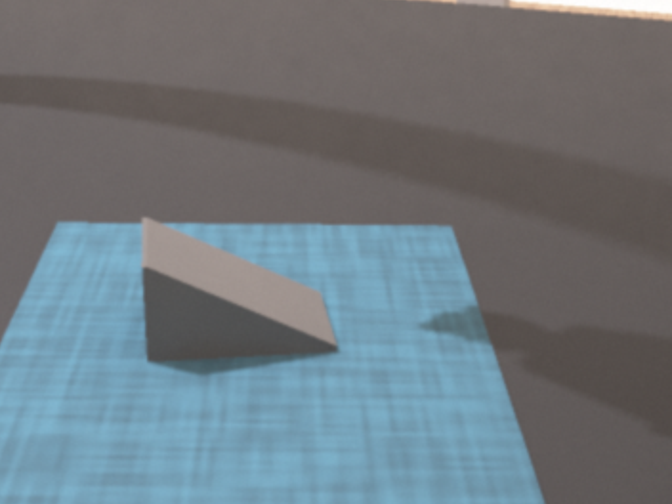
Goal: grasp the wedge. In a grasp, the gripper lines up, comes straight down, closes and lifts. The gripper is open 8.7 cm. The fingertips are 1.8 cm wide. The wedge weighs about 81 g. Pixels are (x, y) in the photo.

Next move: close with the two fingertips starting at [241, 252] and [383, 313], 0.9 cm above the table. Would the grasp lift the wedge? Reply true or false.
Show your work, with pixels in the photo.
Way in: clear.
The fingers overlap it by 0.3 cm from their tips.
They meet a corner or a slope.
That's too steep for friction to hold.
Answer: false
